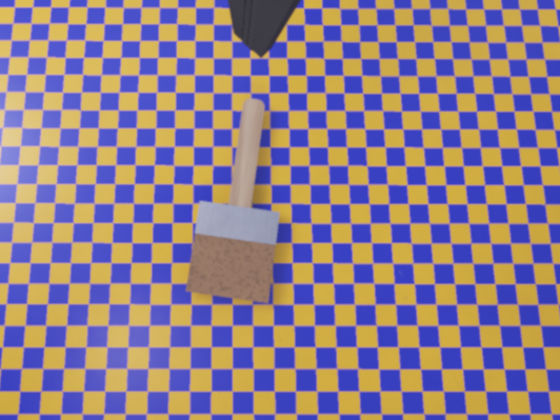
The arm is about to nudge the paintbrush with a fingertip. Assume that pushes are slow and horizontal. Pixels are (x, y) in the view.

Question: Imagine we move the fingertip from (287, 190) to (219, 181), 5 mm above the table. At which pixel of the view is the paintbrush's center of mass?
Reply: (237, 218)

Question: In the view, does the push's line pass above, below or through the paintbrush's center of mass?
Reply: Above it

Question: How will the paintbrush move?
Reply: It slides, and turns counterclockwise by about 25° (seen from above).
